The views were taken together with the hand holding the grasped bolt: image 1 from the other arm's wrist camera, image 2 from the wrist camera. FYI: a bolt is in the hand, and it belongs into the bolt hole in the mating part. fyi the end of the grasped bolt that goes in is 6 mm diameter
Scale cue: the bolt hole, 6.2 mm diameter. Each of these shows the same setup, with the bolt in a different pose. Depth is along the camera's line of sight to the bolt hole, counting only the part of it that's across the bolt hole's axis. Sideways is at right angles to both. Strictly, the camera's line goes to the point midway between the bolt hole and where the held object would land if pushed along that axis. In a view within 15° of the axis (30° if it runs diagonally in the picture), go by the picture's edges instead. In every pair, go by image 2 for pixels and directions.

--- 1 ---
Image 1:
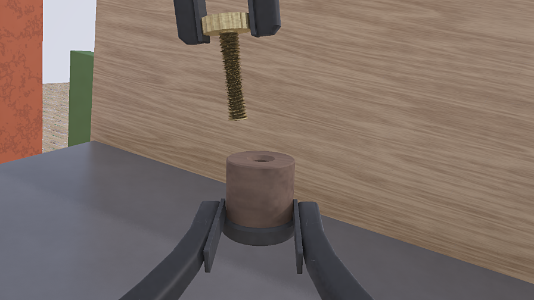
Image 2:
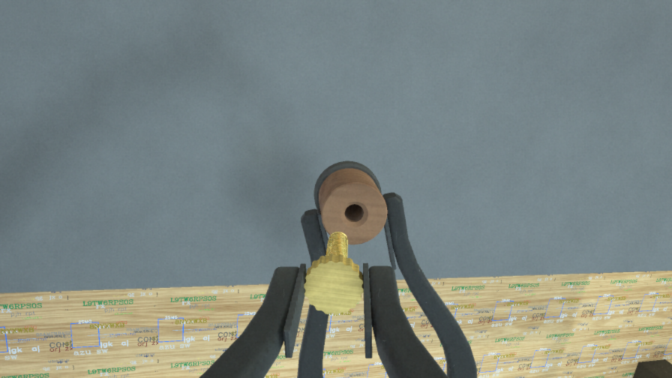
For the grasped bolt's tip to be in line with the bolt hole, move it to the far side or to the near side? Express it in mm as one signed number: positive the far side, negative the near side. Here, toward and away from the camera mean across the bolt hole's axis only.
-1.7
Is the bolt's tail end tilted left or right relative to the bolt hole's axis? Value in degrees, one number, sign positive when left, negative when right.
7
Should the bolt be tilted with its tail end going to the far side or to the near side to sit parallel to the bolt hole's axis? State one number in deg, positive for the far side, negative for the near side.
2
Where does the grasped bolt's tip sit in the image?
x=338, y=240

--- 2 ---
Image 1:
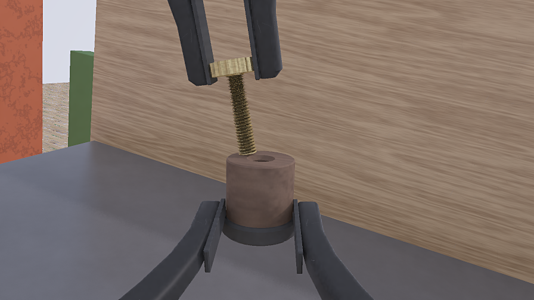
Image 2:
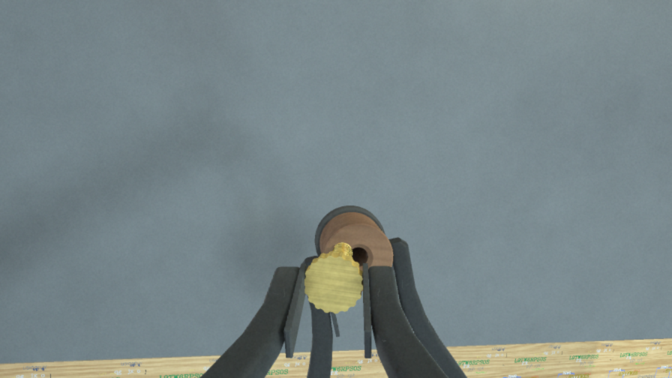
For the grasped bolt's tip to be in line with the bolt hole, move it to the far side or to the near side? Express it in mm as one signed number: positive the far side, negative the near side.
4.1
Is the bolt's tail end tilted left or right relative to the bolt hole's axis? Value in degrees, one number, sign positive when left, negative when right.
10
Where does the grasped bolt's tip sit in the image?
x=342, y=251

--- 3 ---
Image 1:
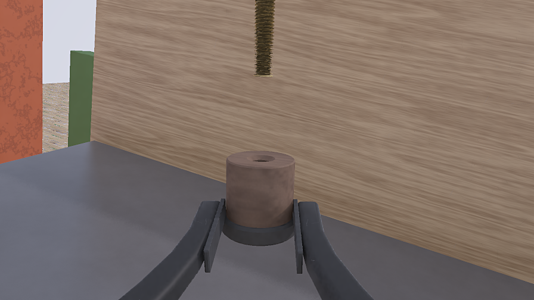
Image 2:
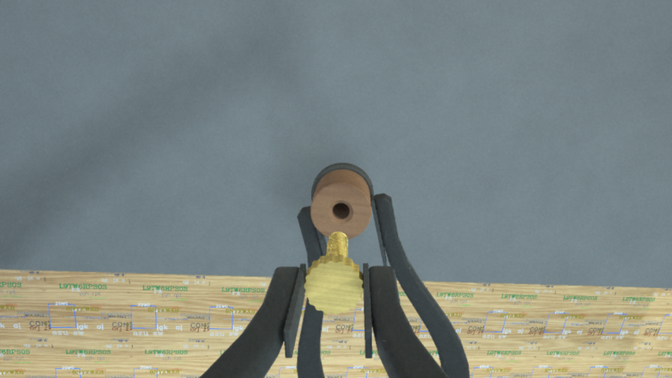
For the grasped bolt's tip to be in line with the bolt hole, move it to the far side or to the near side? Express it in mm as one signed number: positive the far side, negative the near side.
0.0
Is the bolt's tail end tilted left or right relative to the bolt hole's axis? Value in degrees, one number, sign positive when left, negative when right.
0
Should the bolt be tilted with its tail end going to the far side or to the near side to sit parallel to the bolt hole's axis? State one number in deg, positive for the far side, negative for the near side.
0
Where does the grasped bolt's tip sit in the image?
x=338, y=240

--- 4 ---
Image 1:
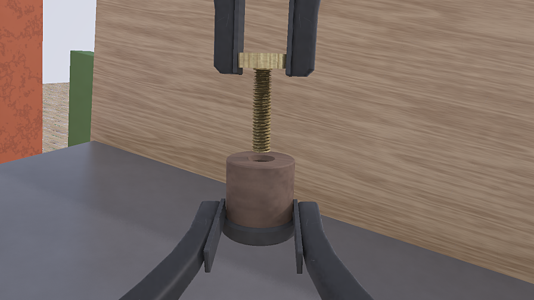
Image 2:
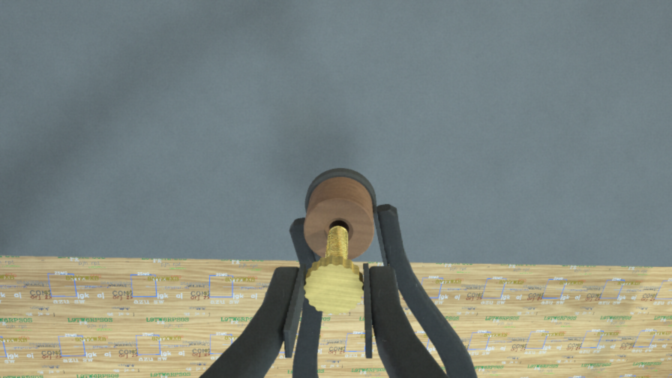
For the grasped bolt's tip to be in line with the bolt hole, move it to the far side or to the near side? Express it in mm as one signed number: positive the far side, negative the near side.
0.0
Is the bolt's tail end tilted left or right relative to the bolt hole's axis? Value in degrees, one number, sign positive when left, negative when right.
0
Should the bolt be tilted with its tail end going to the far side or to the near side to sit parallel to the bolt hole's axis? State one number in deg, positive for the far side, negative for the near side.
0
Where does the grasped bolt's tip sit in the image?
x=338, y=234
